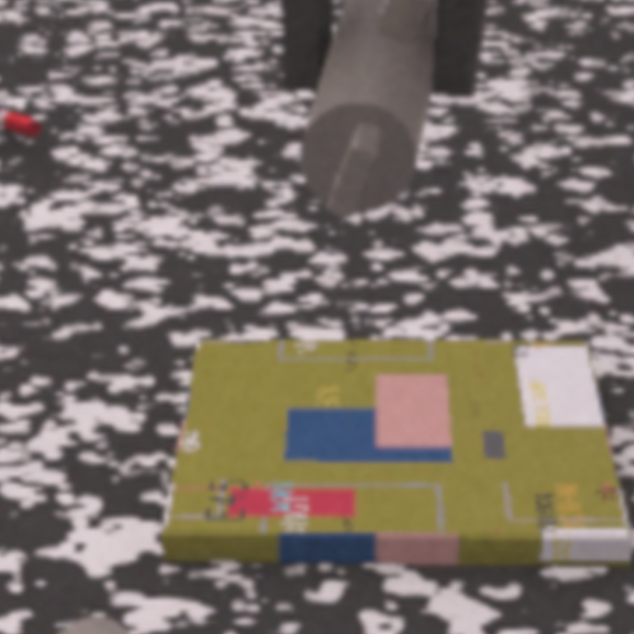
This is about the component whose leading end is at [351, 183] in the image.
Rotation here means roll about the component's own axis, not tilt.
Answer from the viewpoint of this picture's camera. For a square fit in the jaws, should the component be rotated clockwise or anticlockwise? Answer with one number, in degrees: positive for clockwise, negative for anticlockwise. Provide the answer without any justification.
-21

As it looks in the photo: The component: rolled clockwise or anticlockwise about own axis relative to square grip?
clockwise

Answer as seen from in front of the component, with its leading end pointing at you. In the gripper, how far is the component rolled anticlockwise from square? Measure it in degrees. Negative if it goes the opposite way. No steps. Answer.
-21
